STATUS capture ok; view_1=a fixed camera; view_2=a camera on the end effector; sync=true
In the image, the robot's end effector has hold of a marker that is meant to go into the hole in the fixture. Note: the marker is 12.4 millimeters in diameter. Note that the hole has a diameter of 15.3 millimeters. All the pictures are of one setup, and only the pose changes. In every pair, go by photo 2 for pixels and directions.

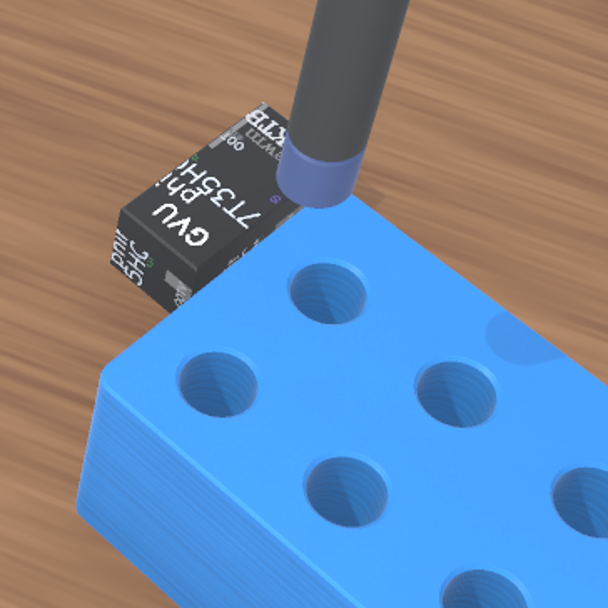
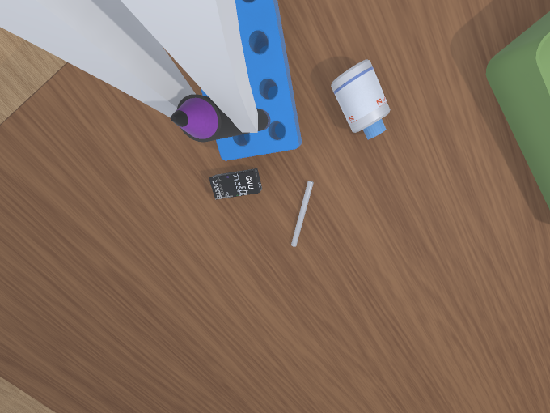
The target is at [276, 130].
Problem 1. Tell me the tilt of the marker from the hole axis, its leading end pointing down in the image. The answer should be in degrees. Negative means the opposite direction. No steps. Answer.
-2

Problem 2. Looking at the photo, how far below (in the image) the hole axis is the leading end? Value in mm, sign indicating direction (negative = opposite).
-6.6

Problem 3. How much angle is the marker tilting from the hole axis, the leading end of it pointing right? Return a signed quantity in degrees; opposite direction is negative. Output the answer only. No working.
-1

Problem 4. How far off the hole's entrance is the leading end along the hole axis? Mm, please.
66.2 mm

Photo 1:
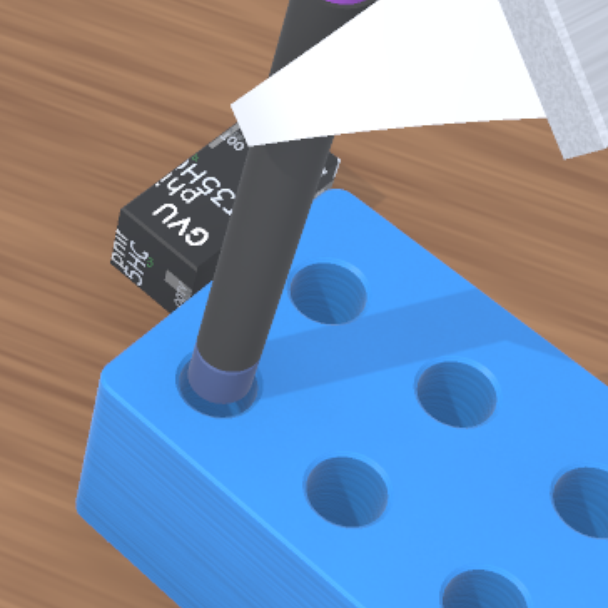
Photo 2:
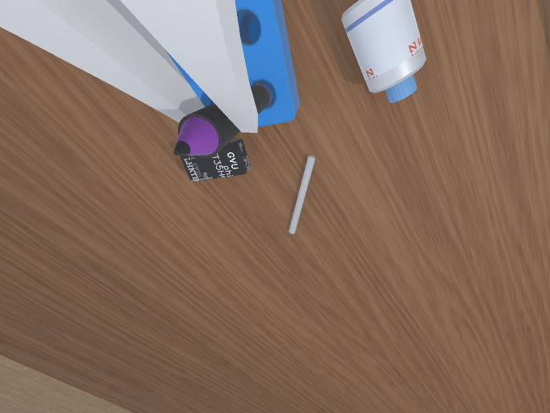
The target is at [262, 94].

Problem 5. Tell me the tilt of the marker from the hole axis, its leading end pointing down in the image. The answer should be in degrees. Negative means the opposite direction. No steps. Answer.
0

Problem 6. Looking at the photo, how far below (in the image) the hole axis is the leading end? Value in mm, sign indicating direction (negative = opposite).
0.2

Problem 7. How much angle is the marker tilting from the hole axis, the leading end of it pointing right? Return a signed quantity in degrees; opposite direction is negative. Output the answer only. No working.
0

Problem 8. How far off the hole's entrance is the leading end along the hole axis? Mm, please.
0.5 mm

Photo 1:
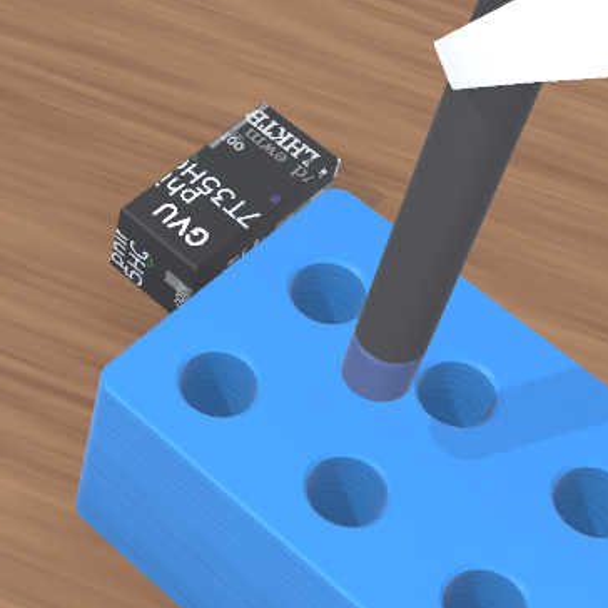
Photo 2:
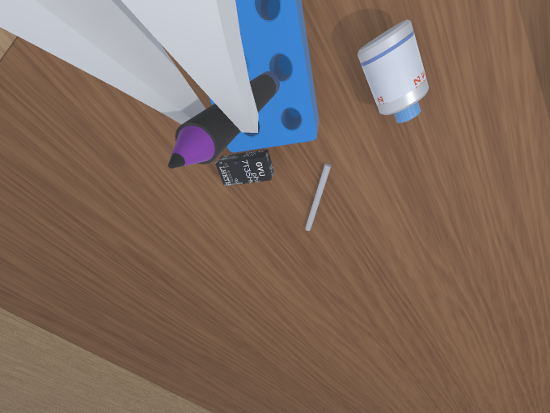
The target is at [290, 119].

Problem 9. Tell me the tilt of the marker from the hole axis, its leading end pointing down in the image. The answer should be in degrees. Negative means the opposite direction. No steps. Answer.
-2

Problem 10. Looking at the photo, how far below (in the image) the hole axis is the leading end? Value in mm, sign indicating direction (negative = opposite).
-26.5

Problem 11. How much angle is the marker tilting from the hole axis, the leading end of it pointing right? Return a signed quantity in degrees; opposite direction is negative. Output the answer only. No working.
2

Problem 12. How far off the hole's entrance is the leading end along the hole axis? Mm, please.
28.7 mm
